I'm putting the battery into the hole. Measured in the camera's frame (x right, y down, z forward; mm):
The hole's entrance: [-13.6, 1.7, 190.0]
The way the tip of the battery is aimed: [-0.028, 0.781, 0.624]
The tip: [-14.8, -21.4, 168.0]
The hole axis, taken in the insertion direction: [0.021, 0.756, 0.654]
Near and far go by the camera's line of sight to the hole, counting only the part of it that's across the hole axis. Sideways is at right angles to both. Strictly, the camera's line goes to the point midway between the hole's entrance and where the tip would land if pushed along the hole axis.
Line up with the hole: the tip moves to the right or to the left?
right
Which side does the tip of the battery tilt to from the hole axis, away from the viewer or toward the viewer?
toward
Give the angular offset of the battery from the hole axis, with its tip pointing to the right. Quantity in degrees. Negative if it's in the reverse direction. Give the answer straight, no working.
-3
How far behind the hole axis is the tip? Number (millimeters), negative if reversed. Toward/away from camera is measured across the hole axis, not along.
-1.4
